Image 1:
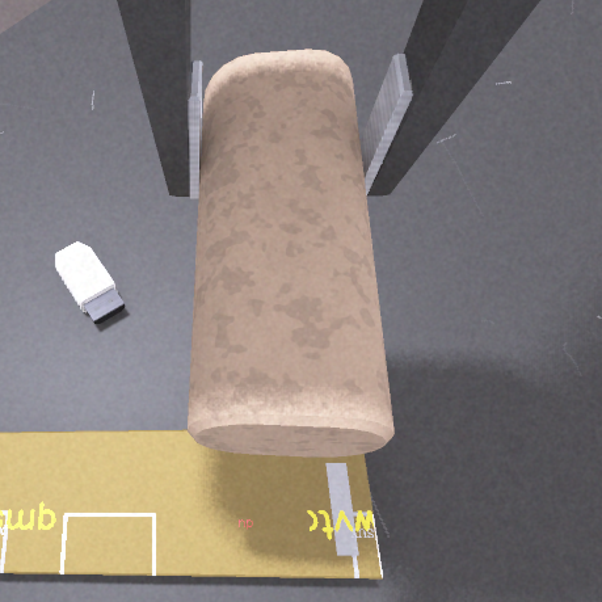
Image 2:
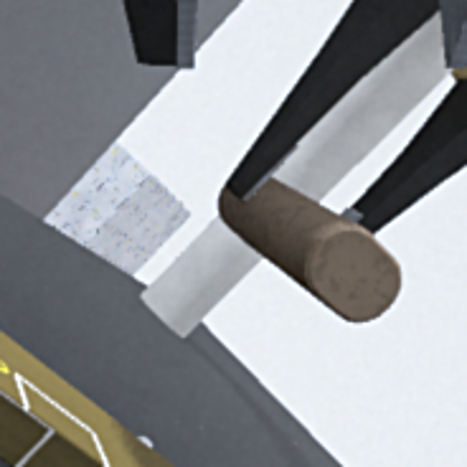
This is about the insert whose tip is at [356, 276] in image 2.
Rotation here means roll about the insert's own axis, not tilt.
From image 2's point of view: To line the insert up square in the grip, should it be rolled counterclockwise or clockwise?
Clockwise

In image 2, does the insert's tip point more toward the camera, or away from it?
Toward

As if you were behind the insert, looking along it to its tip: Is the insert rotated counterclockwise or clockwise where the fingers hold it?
Clockwise

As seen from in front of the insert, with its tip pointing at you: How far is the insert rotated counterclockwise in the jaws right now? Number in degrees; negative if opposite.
2
